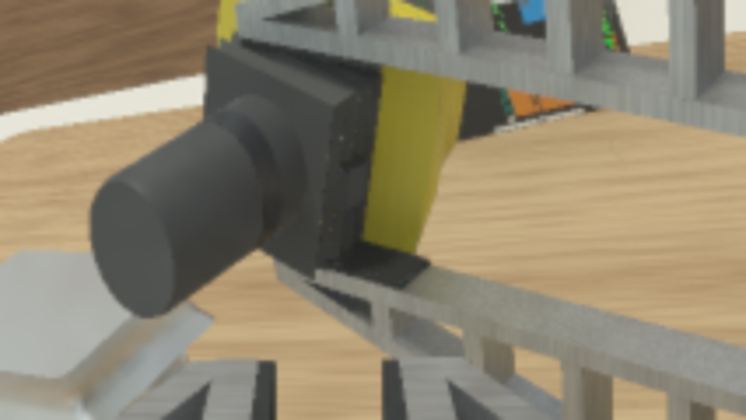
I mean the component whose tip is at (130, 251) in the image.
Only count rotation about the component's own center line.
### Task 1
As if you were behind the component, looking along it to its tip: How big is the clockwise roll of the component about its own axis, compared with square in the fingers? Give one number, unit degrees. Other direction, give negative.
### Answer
-14.5

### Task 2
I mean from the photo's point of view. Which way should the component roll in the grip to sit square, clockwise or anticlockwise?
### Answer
Anticlockwise

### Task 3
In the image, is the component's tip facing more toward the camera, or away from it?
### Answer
Toward

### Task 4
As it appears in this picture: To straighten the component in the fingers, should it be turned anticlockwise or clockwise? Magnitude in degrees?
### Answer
Anticlockwise, 14.5 degrees

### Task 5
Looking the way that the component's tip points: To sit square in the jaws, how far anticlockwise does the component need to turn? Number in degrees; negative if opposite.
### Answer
-14.5
